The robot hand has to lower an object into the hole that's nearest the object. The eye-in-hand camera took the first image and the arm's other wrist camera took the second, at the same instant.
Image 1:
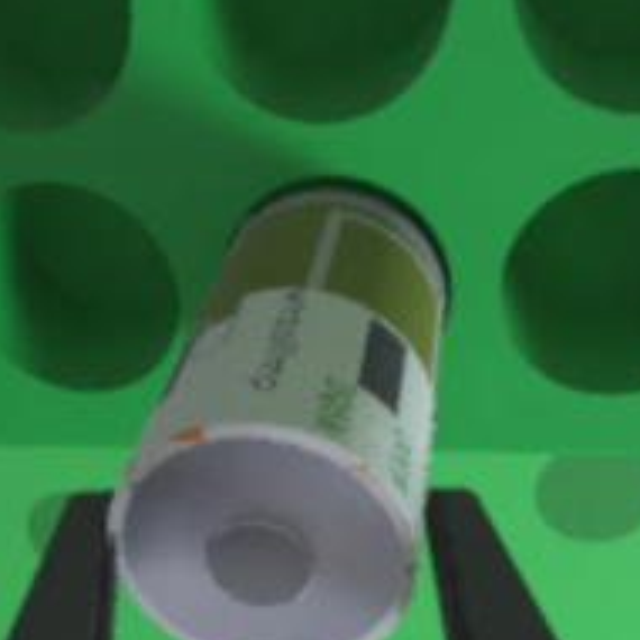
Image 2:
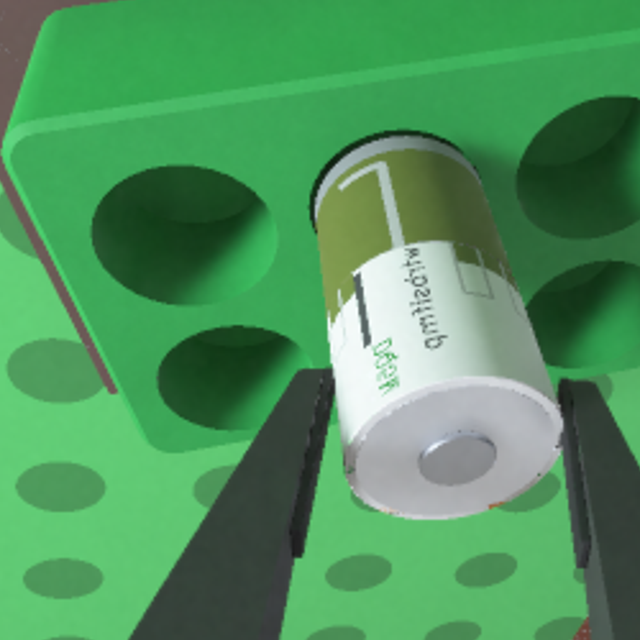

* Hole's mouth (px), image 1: x=335, y=291
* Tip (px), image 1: x=331, y=301
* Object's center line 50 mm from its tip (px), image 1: x=277, y=498
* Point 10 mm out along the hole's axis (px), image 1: x=327, y=322
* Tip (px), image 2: x=400, y=208
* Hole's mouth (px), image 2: x=397, y=205
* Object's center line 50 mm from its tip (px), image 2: x=444, y=399
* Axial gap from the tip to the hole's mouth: 1.9 mm
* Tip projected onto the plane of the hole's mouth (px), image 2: x=398, y=202
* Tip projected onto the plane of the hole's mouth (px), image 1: x=333, y=295
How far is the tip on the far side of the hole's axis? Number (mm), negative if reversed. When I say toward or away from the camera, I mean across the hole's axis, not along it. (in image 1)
0.7
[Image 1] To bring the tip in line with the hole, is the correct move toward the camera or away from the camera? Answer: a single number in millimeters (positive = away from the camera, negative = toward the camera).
-0.7
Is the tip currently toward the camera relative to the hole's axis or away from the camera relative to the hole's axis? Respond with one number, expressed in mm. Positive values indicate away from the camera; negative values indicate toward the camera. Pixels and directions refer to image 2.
-0.6
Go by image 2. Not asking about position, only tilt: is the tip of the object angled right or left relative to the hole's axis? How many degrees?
0.0 deg
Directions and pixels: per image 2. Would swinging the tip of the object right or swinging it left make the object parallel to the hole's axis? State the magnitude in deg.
0.0 deg
